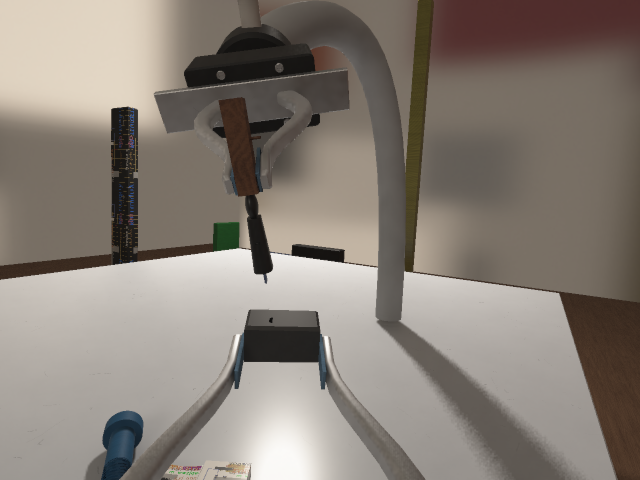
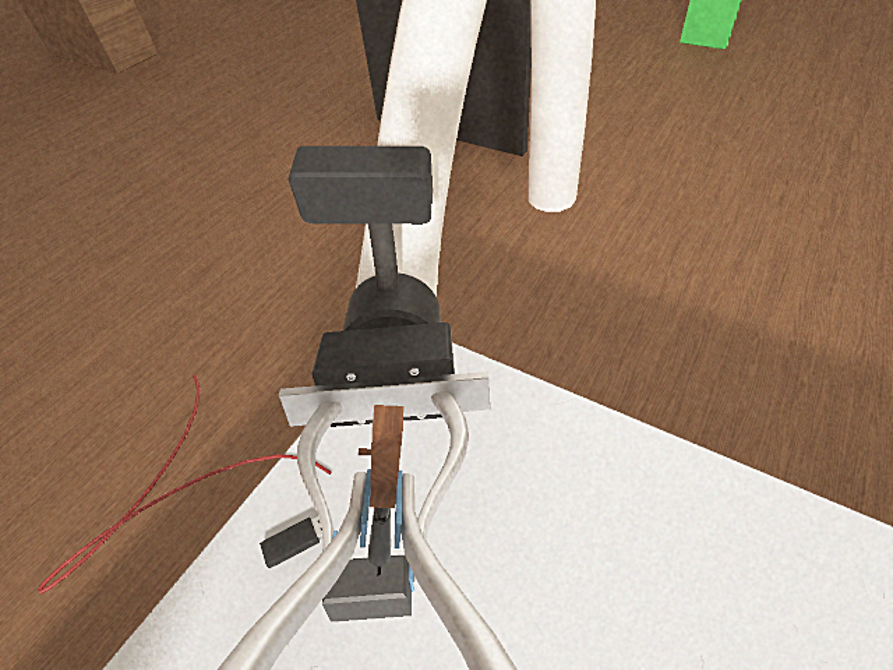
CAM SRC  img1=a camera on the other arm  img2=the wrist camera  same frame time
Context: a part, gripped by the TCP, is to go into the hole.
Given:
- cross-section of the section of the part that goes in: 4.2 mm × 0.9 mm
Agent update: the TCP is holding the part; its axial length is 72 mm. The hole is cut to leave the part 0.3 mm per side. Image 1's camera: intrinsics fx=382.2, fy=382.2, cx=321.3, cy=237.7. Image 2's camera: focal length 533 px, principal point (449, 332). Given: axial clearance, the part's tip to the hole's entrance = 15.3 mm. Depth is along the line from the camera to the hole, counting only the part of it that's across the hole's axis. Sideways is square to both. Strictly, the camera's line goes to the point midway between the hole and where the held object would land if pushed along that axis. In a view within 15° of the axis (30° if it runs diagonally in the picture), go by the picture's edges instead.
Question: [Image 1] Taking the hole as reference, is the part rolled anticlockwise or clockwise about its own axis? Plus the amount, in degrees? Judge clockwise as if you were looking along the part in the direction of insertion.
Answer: Unclear from this view: probably between 21.0° clockwise and 10.0° anticlockwise. I'd look again from closer, or from another side.

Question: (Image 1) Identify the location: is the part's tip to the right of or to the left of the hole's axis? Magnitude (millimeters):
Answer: left, 2 mm

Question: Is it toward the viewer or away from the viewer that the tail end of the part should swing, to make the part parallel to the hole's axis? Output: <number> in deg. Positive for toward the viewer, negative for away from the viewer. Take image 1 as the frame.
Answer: -0.1

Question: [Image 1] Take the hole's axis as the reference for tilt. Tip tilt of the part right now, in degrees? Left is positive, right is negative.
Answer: -11.1°

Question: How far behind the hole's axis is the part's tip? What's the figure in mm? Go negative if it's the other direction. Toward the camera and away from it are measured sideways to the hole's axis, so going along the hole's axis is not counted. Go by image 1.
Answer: 4

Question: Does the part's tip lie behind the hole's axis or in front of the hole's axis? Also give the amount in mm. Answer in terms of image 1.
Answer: behind, 4 mm
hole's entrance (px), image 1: (270, 320)
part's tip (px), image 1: (266, 281)
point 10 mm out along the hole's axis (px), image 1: (271, 298)
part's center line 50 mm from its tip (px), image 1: (243, 160)
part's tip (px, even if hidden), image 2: (378, 559)
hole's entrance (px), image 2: (379, 570)
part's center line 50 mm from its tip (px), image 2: (384, 469)
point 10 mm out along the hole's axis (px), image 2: (374, 556)
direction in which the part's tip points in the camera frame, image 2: [-0.11, 0.79, 0.61]
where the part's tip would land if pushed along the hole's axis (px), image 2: (385, 580)
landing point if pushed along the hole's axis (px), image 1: (265, 315)
